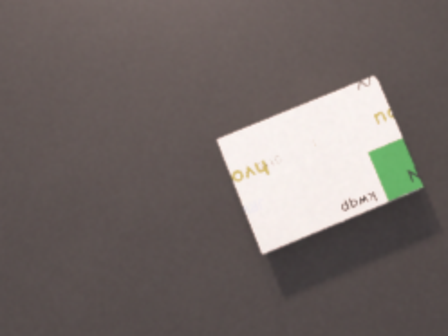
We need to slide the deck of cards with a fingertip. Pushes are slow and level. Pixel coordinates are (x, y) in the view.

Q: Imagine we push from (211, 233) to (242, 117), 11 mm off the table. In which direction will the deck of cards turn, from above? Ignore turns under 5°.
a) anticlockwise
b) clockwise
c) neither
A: b

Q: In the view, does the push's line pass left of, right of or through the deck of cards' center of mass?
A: Left of it
